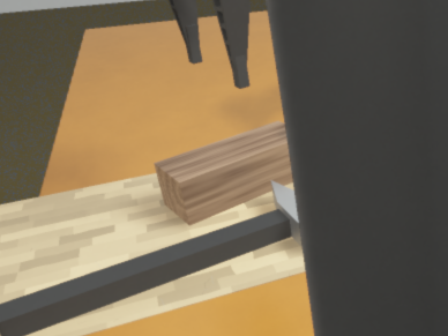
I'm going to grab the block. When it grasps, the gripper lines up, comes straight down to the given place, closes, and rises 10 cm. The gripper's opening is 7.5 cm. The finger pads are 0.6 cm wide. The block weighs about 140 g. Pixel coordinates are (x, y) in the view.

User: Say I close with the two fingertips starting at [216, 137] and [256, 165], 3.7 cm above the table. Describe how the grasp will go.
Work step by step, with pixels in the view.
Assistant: Way in: clear.
The fingers overlap it by 0.3 cm from their tips.
Width at the pads: 4.6 cm
Once gripped, the pads press on it head-on.
Weight: about 140 g
Center of mass: [237, 168], 0.2 cm horizontally from the middle of where it's gripped
The pads can hold that.
Answer: It's held firmly, and lifts cleanly.
